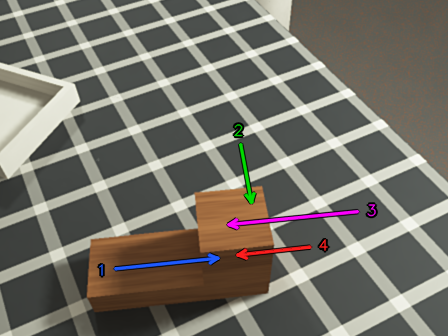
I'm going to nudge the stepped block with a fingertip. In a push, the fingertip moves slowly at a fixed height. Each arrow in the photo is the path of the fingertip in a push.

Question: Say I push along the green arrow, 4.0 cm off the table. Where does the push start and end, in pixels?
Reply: From (240, 144) to (251, 202)

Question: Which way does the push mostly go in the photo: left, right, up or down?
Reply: down

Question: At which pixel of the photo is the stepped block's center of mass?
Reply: (199, 254)

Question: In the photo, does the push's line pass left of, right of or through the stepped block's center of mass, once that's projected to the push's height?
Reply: Right of it

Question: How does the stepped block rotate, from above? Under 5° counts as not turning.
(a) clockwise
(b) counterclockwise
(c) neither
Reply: a
